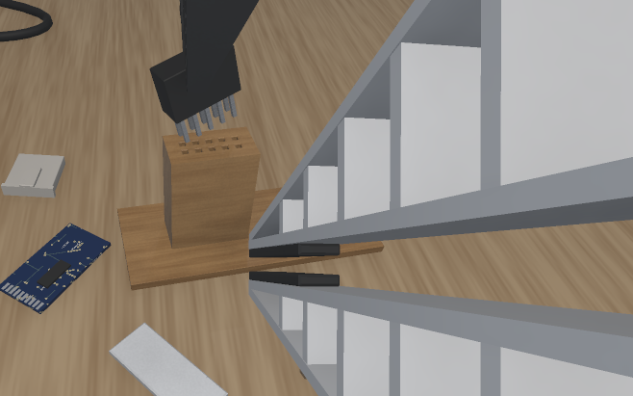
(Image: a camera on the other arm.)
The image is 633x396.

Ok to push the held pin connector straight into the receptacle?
Not yet. Tilt the held pin connector's top 14 degrees right and 4 degrees to the far side, pivoting on its bottom. Turn it 16 degrees clockwise, as seen from its top. Shift the held pin connector 1 mm right and 4 mm to the near side. Then slide it straight in.
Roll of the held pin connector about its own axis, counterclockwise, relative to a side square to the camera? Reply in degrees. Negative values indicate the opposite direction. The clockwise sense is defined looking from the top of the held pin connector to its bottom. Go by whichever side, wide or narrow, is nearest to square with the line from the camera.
22
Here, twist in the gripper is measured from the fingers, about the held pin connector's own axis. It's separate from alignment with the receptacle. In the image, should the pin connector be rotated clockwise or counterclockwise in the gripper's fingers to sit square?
clockwise
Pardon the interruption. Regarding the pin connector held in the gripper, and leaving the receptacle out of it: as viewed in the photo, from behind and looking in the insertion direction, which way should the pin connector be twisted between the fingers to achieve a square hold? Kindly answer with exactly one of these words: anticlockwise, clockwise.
clockwise
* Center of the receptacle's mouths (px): (210, 144)
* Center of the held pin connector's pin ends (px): (207, 125)
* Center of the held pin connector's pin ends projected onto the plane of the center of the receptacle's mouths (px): (206, 138)
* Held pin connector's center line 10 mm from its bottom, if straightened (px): (208, 100)
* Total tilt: 14 degrees
